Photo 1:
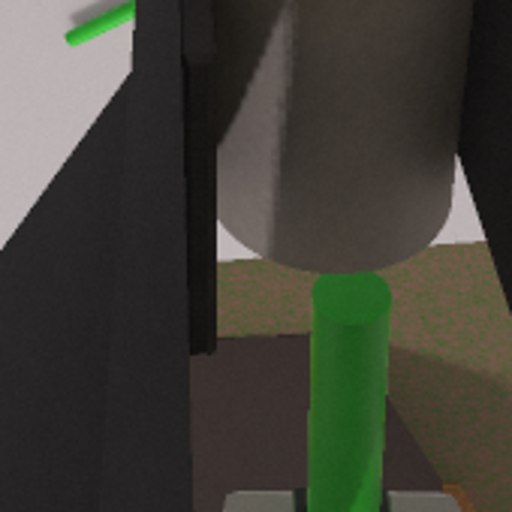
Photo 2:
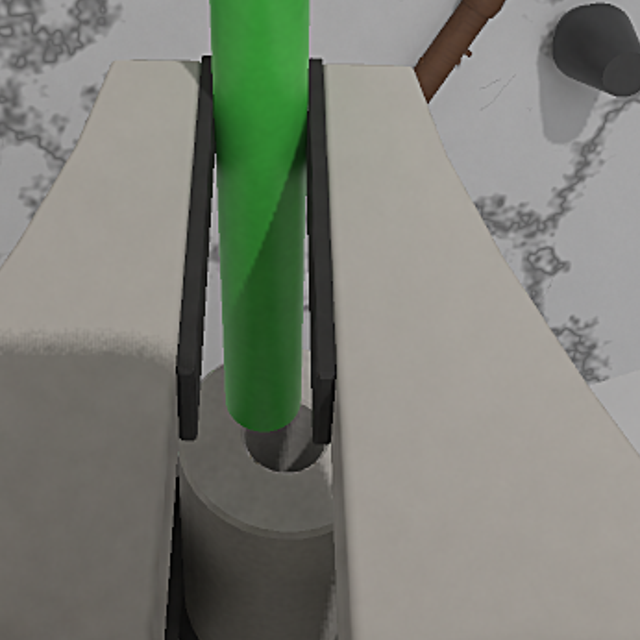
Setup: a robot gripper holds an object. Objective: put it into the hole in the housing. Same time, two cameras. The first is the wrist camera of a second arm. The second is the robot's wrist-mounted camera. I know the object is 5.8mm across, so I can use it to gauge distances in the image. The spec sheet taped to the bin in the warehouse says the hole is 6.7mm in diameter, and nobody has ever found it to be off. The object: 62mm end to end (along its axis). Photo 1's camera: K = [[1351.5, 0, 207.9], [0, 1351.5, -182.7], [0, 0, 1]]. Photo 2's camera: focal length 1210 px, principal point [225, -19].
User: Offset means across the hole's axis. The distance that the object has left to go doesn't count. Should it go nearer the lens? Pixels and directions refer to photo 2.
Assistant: No
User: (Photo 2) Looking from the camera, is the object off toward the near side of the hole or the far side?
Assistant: Near side
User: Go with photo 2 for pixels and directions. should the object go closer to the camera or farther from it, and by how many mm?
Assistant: farther from the camera, 2 mm
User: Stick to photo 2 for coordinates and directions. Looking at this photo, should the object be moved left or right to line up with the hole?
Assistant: It should be moved right.
